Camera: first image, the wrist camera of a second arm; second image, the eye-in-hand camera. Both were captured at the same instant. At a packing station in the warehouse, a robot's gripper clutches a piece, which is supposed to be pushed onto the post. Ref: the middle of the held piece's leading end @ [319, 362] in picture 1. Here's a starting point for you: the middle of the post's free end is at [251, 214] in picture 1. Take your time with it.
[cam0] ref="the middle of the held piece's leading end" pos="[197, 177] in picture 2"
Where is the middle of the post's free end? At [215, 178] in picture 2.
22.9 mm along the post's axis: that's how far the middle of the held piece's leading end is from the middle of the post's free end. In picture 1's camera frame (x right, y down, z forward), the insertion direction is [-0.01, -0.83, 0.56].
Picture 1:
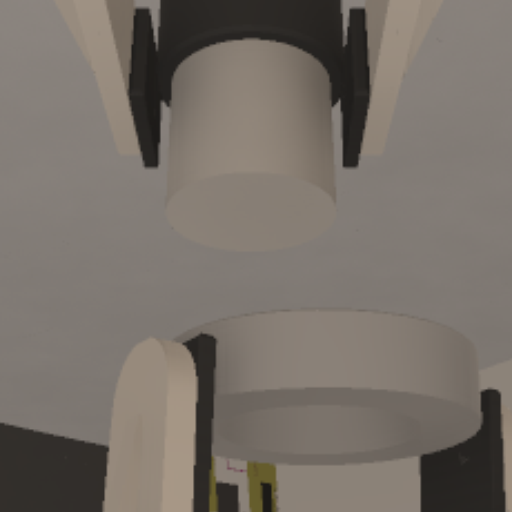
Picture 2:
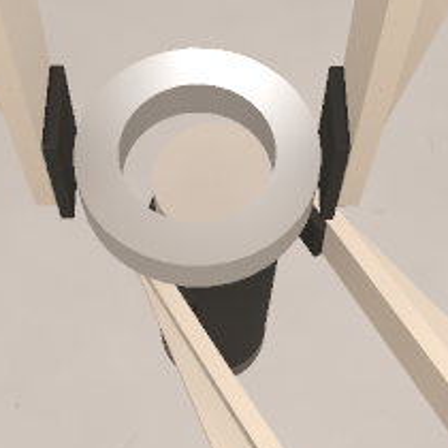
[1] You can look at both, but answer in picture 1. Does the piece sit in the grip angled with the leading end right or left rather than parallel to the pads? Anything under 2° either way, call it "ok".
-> ok
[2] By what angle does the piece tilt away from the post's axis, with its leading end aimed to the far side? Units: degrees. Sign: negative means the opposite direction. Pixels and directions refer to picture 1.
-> -2
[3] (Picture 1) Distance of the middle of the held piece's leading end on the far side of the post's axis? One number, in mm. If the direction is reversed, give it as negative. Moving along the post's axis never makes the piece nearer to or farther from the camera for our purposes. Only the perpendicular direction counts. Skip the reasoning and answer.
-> -7.1
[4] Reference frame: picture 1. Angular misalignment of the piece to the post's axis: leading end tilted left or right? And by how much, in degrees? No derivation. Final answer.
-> Right, 1°
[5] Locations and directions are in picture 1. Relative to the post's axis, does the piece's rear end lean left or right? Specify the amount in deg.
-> Left, 1°
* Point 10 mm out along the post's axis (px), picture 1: [251, 285]
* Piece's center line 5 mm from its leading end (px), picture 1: [319, 404]
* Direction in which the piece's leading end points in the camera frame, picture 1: [0.02, -0.85, 0.53]
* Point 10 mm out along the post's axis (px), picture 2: [215, 153]
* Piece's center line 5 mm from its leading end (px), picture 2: [197, 161]
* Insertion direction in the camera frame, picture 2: [0.00, 0.48, 0.88]
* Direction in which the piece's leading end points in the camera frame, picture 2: [0.00, 0.52, 0.86]
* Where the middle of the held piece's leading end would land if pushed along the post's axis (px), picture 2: [198, 233]
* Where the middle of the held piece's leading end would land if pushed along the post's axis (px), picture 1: [313, 186]
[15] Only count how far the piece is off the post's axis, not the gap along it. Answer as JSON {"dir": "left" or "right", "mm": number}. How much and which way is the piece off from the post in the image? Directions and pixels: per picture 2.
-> {"dir": "left", "mm": 2.9}
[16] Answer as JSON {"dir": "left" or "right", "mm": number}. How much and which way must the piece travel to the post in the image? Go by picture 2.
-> {"dir": "right", "mm": 2.9}
